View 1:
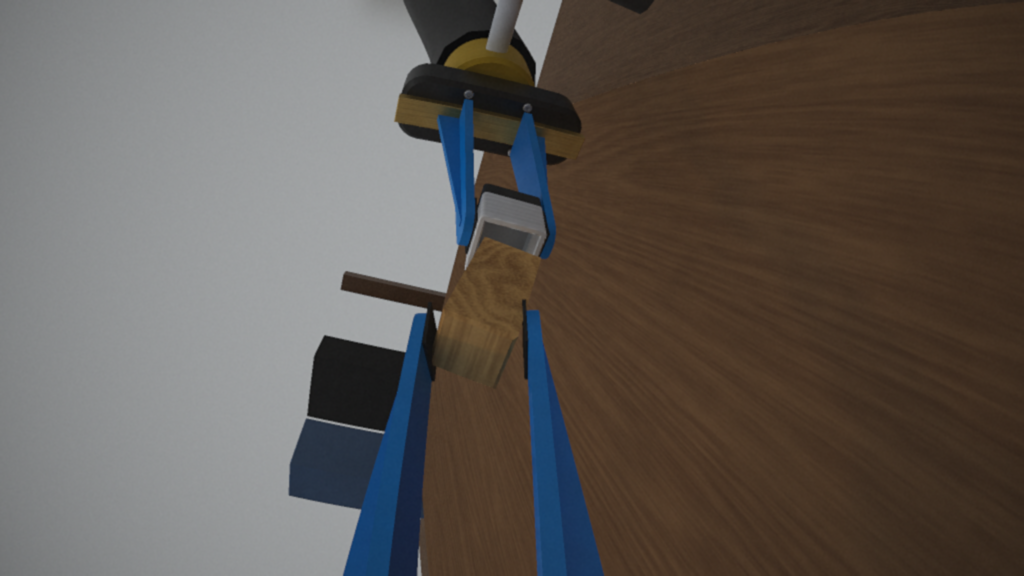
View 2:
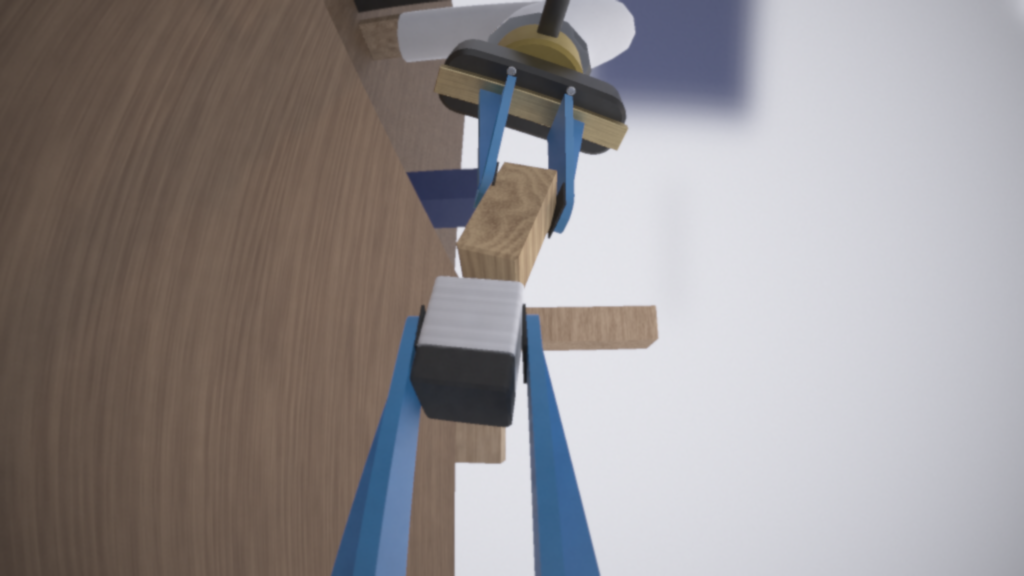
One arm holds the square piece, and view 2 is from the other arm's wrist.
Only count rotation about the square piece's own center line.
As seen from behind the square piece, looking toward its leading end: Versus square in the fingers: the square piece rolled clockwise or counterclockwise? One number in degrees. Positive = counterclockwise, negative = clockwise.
-19

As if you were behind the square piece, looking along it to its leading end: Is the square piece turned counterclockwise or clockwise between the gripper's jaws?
clockwise

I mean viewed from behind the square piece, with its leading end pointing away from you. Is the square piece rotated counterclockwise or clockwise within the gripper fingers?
clockwise

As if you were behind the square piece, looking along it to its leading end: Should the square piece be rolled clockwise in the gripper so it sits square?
no
